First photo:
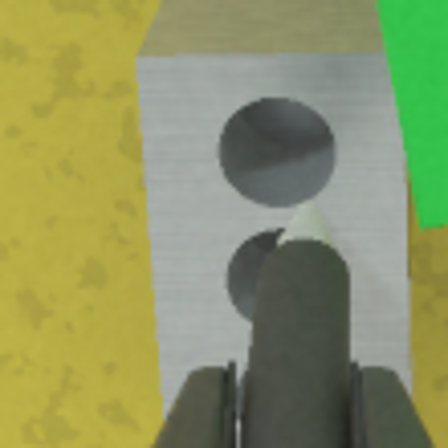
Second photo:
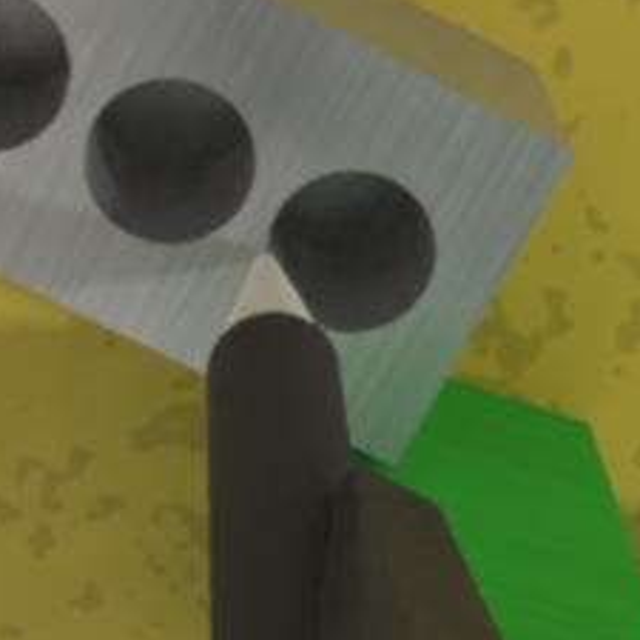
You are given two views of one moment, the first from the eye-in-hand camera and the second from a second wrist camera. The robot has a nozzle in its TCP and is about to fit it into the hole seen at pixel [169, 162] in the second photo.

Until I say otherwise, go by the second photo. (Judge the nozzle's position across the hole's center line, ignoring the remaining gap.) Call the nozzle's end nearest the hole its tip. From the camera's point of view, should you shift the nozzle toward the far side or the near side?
The near side
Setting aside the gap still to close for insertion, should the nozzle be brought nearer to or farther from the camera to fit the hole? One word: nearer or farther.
nearer
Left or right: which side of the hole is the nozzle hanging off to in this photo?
right
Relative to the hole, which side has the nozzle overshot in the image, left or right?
Right
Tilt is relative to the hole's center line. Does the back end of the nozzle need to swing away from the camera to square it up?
No
